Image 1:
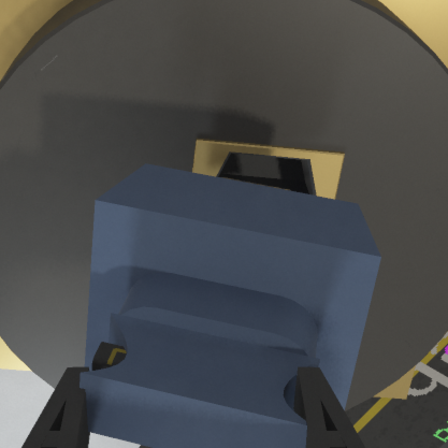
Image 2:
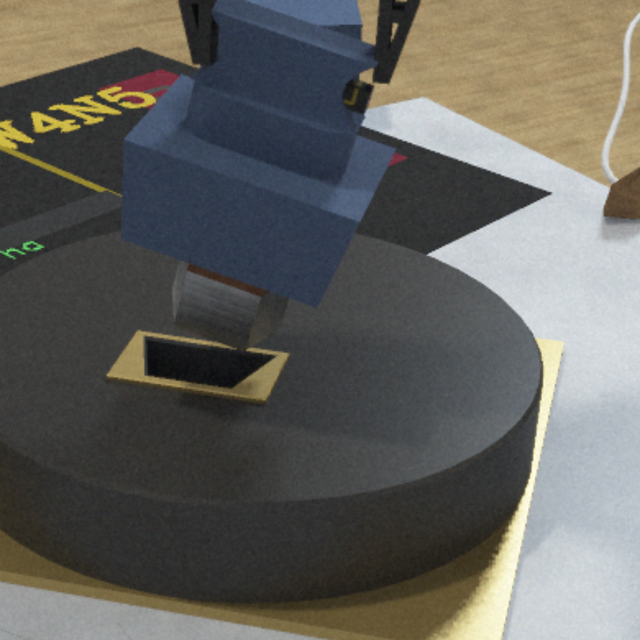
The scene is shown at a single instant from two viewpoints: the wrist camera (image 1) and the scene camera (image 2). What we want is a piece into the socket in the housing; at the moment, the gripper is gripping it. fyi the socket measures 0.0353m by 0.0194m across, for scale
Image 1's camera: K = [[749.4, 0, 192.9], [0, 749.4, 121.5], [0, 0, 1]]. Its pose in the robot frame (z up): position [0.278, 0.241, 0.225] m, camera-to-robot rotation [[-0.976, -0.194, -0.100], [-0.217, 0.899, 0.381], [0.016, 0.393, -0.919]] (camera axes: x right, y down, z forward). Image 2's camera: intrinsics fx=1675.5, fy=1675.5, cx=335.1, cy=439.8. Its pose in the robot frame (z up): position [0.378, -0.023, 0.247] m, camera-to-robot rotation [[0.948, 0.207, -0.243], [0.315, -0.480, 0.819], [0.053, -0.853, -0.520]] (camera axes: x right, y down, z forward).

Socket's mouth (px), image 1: [264, 188]
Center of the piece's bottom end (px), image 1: [252, 207]
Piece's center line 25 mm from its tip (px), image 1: [239, 255]
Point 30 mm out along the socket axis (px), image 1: [276, 244]
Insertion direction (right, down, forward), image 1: [-0.02, -0.39, 0.92]
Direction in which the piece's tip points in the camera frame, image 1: [0.20, -0.36, 0.91]
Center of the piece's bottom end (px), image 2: [217, 326]
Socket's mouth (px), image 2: [199, 363]
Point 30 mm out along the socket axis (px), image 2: [200, 259]
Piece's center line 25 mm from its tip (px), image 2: [239, 243]
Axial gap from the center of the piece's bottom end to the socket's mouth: 1.2 cm
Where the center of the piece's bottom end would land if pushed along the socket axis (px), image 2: [216, 365]
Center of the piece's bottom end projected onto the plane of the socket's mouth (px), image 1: [248, 187]
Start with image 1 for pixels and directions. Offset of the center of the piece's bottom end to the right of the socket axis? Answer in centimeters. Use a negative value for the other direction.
-0.4
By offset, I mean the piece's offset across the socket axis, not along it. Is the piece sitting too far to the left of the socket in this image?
Yes
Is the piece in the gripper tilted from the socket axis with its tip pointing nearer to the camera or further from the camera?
Further
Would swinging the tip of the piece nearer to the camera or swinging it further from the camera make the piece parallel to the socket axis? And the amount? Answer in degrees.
4° nearer
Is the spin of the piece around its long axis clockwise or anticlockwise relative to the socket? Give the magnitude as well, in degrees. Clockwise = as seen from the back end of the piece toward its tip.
0°
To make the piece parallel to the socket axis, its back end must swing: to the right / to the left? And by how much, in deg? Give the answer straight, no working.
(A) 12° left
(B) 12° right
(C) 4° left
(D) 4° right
B
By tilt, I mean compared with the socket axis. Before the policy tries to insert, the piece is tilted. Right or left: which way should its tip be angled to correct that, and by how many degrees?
Left, 12 degrees
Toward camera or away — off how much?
1 mm toward the camera.
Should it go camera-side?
No.
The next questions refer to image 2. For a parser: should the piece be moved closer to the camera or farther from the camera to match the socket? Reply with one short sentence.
It should be moved farther from the camera.
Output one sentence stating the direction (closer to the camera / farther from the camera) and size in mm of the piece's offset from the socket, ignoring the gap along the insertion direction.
The piece is 1 mm closer to the camera.
